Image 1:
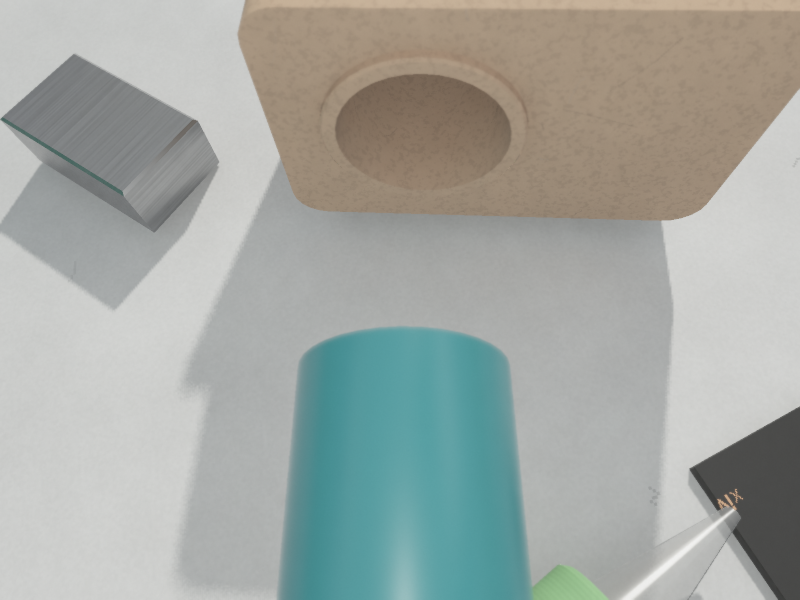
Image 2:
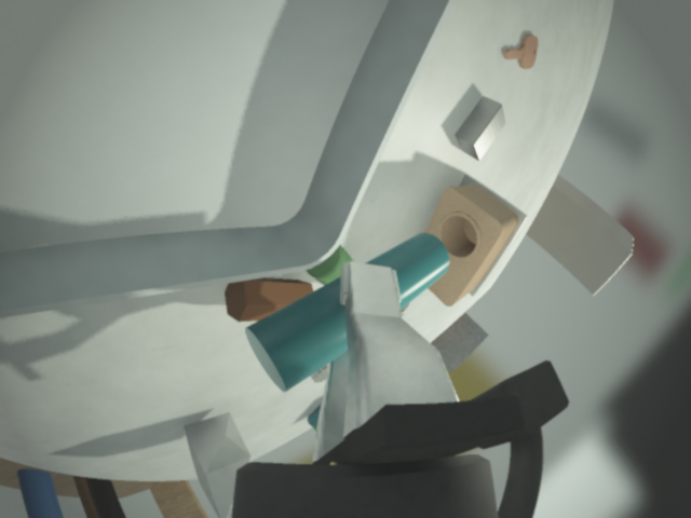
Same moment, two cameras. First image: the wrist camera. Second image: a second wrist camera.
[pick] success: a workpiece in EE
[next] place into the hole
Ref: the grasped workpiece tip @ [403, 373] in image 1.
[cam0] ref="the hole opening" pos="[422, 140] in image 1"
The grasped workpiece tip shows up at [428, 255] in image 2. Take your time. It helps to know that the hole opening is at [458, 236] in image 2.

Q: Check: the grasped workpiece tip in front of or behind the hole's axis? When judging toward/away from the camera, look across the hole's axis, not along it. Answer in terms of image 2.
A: in front
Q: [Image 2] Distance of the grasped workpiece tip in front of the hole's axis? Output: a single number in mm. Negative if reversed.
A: 3
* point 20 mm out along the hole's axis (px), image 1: [416, 253]
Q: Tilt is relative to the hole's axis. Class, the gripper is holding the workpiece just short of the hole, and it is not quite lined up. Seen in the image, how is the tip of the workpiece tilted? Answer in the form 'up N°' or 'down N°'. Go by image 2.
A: up 7°
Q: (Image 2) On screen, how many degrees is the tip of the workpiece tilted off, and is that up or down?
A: 7°, up
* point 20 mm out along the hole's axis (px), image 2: [441, 244]
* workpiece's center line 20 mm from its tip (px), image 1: [404, 549]
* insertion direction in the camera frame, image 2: [0.79, -0.27, 0.55]
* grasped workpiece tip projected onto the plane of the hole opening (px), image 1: [418, 123]
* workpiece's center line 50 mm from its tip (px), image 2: [361, 300]
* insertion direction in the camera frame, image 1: [0.06, -0.92, 0.40]
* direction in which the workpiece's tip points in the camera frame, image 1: [0.00, -0.87, 0.49]
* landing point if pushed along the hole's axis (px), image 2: [463, 239]
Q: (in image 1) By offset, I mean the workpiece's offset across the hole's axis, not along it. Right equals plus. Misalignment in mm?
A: -1 mm
